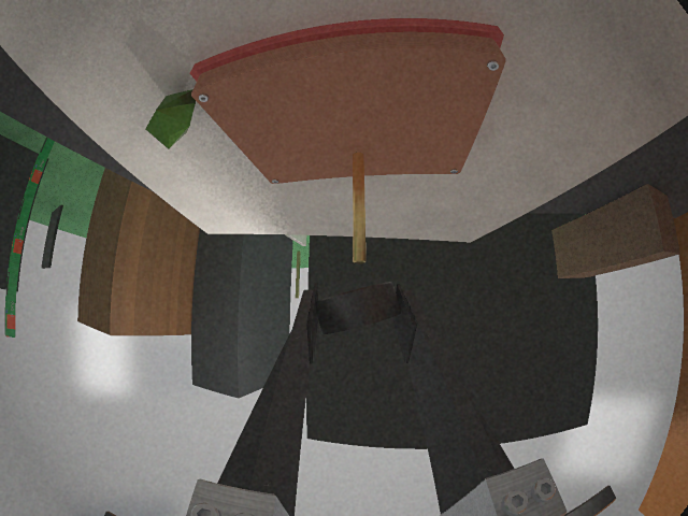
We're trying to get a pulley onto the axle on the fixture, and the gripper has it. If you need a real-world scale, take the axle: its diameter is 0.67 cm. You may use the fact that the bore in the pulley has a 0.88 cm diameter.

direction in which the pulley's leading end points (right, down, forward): [-0.25, -0.95, 0.19]
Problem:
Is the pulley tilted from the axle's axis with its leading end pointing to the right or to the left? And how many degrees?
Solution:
15° left
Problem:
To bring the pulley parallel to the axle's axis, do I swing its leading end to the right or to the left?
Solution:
right
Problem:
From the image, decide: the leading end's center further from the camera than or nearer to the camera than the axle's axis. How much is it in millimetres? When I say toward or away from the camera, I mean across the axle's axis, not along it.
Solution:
Unclear from this view: probably between 9.0 mm nearer and 4.0 mm further. I'd look again from closer, or from another side.
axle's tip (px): (359, 262)
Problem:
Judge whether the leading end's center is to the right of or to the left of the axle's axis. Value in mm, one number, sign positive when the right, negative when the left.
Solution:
-2.9
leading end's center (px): (353, 292)
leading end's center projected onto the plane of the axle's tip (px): (353, 262)
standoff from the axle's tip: 15.4 mm
